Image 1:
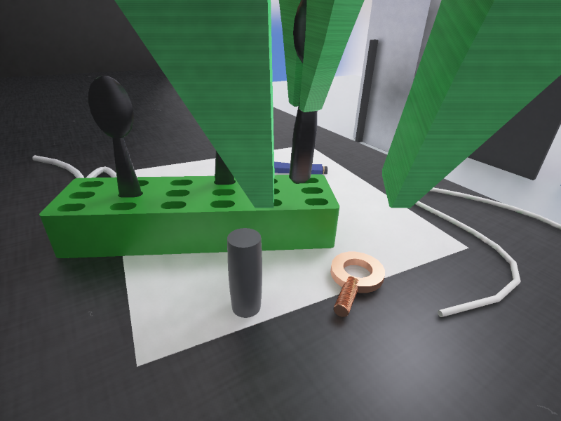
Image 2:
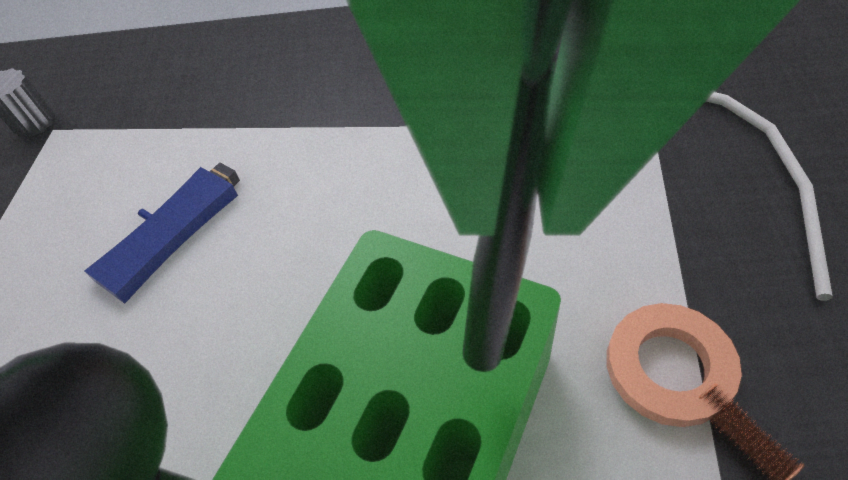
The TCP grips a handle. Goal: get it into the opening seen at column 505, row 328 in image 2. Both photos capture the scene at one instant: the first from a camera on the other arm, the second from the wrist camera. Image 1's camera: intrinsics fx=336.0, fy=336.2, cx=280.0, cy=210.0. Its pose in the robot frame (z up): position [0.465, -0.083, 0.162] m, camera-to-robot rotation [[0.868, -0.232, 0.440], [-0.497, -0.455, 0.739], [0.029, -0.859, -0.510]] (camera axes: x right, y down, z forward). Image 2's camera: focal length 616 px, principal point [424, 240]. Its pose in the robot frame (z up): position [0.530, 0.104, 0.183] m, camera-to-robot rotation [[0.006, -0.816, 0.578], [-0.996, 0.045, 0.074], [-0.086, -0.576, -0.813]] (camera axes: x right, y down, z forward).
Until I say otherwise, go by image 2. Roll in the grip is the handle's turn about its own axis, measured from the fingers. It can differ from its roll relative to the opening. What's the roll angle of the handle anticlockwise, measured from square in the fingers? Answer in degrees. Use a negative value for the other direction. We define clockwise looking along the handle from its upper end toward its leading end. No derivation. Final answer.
-16
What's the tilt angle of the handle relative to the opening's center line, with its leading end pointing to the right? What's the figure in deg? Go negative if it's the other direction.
-5
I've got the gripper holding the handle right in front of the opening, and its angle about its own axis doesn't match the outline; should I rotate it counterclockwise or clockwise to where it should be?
Rotate it 8° clockwise.
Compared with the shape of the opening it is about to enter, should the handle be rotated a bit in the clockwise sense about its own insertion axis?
Yes
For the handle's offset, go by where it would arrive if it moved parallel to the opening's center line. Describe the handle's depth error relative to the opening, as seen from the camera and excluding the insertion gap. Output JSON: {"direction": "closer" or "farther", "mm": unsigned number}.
{"direction": "closer", "mm": 14}
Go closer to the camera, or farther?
Farther.
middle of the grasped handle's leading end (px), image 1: [299, 181]
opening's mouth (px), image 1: [316, 201]
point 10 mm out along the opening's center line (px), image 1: [317, 190]
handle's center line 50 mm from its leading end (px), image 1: [306, 115]
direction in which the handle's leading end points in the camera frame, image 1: [-0.07, 0.82, 0.57]
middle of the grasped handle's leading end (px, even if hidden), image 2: [484, 346]
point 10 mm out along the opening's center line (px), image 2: [505, 310]
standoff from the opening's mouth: 17 mm
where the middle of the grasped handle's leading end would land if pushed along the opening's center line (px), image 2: [485, 376]
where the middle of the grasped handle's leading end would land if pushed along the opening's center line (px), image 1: [297, 202]
